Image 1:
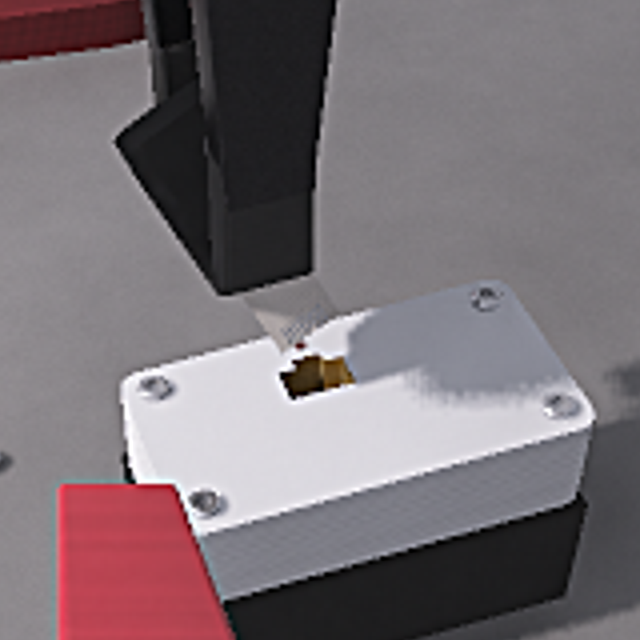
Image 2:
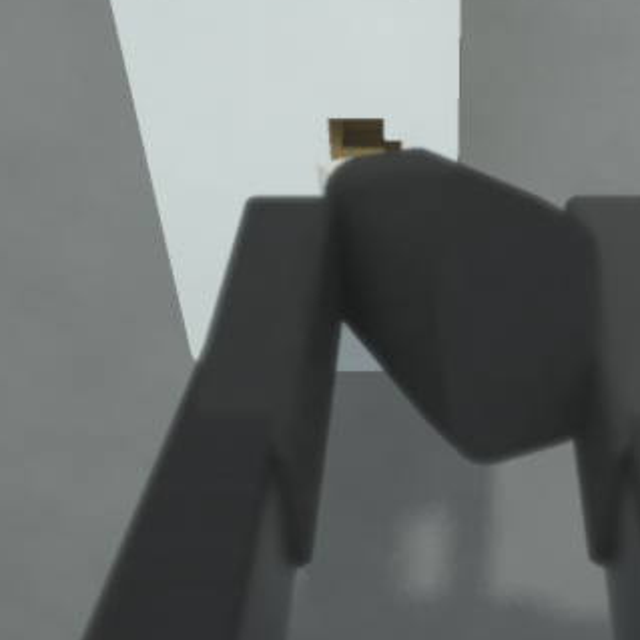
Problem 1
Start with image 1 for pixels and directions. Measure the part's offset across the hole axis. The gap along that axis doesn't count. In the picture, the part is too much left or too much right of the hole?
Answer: Too much left

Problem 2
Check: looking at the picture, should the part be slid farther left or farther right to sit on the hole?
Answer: Farther right

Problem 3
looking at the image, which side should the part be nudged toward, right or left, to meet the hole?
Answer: right

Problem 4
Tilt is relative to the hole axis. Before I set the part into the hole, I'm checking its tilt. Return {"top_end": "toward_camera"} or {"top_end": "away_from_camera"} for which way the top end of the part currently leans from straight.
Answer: {"top_end": "away_from_camera"}

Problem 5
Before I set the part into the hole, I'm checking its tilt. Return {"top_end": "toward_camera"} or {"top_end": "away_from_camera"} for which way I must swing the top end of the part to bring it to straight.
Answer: {"top_end": "toward_camera"}

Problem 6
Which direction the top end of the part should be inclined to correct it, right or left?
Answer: It should be inclined to the right.

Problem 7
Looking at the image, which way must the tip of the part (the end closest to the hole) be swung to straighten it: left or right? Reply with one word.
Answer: left
